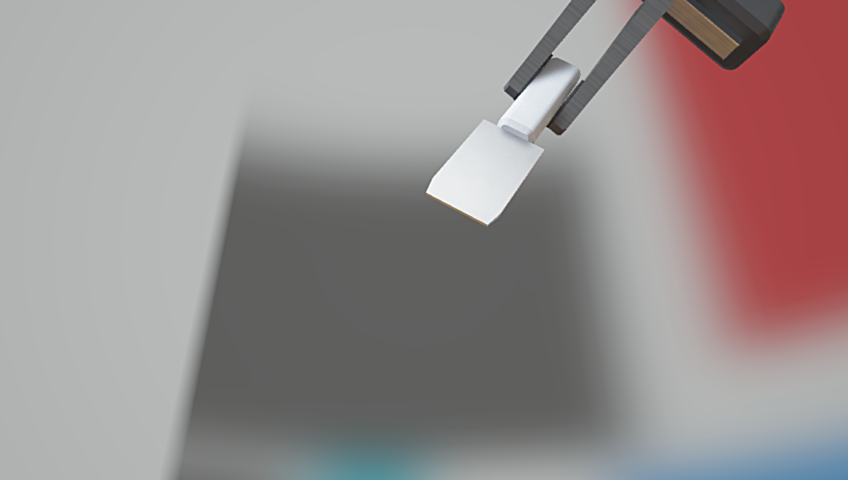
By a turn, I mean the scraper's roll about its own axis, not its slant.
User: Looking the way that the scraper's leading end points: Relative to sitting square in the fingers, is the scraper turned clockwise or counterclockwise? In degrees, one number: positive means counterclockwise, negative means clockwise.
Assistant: -15
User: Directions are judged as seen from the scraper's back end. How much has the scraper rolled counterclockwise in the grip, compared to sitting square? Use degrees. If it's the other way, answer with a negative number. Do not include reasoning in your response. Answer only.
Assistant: -15
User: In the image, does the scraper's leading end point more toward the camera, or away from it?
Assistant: toward
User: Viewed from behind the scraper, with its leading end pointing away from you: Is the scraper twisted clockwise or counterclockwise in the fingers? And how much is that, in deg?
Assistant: clockwise, 15°
